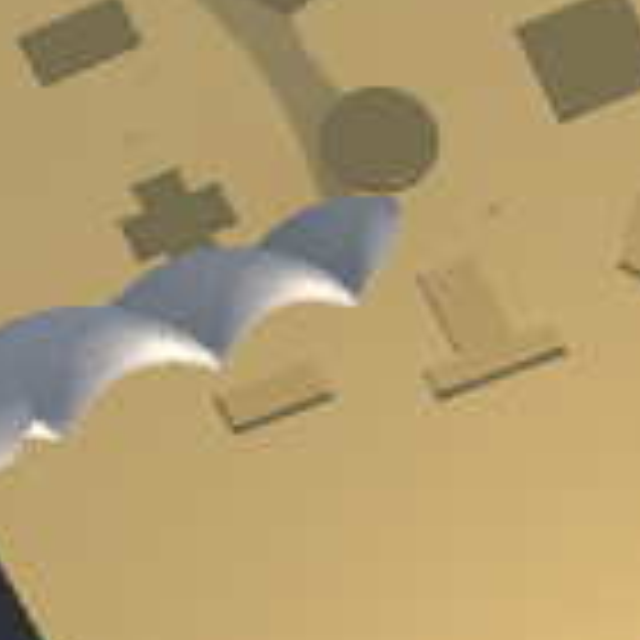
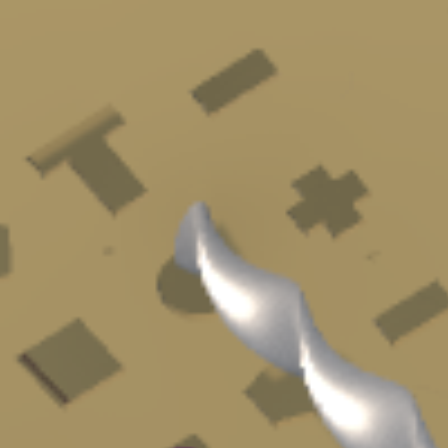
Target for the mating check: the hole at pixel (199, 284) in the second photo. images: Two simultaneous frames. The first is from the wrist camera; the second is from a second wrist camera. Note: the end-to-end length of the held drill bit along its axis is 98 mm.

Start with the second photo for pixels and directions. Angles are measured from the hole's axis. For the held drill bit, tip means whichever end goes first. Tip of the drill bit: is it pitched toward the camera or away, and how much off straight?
Toward, 5.9°
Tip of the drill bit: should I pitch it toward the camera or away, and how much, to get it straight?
Away, 5.9°
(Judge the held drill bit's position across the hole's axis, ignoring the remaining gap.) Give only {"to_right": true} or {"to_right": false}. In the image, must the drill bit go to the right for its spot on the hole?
{"to_right": true}
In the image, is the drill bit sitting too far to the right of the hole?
No
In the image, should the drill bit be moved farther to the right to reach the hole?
Yes
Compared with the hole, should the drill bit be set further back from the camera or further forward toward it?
Further back
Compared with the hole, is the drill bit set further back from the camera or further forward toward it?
Further forward
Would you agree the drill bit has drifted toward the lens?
Yes
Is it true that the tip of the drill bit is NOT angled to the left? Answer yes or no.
no
